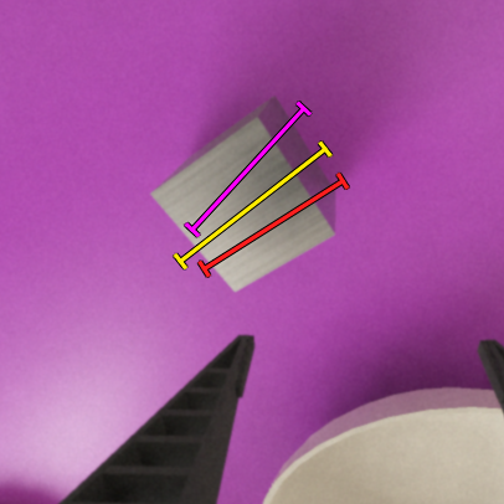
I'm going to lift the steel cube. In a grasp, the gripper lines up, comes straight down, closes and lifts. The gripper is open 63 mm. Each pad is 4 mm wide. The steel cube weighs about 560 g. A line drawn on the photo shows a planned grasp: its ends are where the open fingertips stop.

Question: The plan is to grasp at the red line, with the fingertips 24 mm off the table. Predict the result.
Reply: It's held firmly, and lifts cleanly.
